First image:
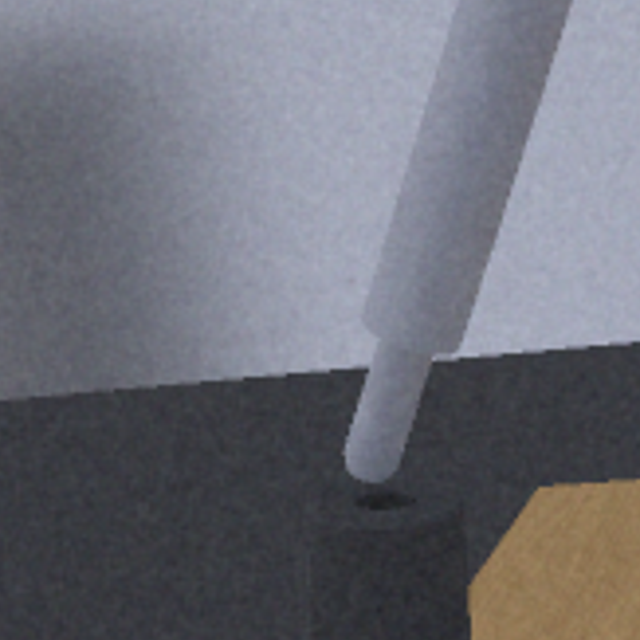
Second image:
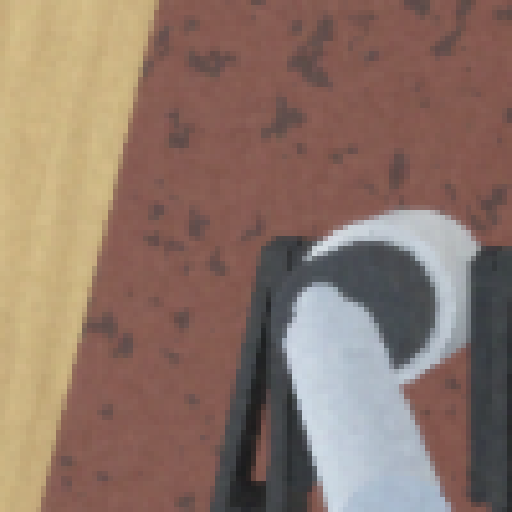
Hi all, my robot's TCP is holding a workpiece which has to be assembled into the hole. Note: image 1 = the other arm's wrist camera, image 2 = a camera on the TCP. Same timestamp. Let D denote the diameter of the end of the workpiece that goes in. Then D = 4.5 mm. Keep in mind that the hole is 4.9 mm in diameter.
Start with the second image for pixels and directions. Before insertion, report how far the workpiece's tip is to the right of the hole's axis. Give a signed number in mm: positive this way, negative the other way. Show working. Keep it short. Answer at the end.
Tip at (319, 304), hole at (338, 322)
Gap along the axis ≈ 1.9 mm
Pushed straight in, it lands at (323, 302)
Its miss has a component of 15.0 px to the left
Scale that way ≈ 10.82 px/mm
Offset = 15.0 / 10.82 = 1.4 mm
Final answer: -1.4
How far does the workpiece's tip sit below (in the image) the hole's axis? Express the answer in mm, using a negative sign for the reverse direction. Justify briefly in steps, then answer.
Tip at (319, 304), hole at (338, 322)
Gap along the axis ≈ 1.9 mm
Pushed straight in, it lands at (323, 302)
Its miss has a component of 19.8 px toward the top of the picture
Scale that way ≈ 11.14 px/mm
Offset = 19.8 / 11.14 = 1.8 mm
Final answer: -1.8
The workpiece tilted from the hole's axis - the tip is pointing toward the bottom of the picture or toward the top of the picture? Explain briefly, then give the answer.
Tip at (319, 304)
50 mm back along its center line: (381, 492)
If it were straight, that would be at (154, 376)
The difference has a component of 116.4 px toward the bottom of the picture
At about 14.07 px/mm, that's 116.4 / 14.07 = 8.3 mm
Its tail end leans asin(8.3 / 50) = 10° that way, so its tip points toward the top of the picture
Final answer: Up
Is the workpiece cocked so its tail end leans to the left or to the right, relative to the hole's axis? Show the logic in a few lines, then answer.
Tip at (319, 304)
50 mm back along its center line: (381, 492)
If it were straight, that would be at (154, 376)
The difference has a component of 215.7 px to the right
At about 13.6 px/mm, that's 215.7 / 13.6 = 15.9 mm
Its tail end leans asin(15.9 / 50) = 19° that way, so its tip points to the left
Final answer: Right
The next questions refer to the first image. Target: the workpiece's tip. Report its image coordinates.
(366, 472)
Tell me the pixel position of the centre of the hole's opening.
(384, 501)
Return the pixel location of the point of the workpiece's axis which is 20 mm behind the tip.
(439, 242)
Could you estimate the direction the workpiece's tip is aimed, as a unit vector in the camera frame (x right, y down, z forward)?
[-0.29, 0.91, 0.31]
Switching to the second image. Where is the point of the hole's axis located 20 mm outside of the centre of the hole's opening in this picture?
(283, 348)
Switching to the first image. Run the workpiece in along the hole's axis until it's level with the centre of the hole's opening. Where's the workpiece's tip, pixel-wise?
(367, 495)
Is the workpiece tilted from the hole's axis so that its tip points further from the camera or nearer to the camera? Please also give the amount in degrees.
11° further
